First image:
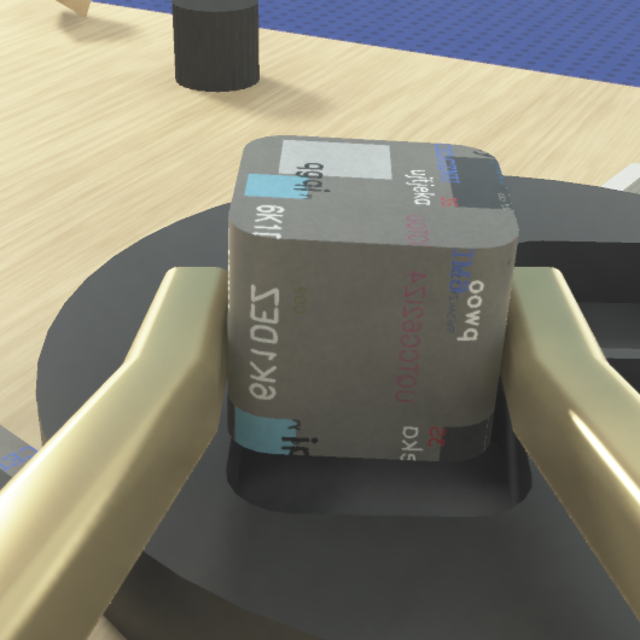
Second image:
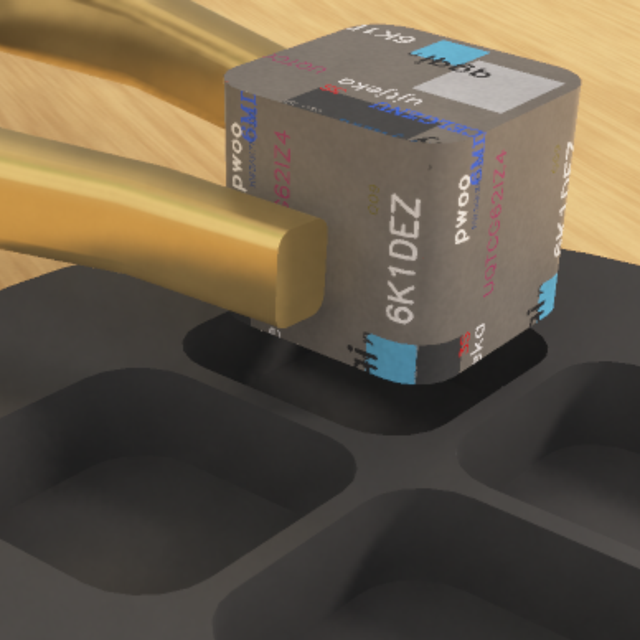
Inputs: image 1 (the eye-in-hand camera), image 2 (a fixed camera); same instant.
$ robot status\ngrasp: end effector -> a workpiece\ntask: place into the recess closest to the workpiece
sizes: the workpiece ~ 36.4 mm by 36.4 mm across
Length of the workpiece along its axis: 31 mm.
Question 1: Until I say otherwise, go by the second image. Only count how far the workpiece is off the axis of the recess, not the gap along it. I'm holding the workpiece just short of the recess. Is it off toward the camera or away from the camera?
It's off away from the camera.
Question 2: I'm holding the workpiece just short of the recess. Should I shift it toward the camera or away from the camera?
I should shift it toward the camera.
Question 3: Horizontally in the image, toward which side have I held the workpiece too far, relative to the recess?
The right.
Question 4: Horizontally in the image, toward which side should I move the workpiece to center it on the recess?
The left.
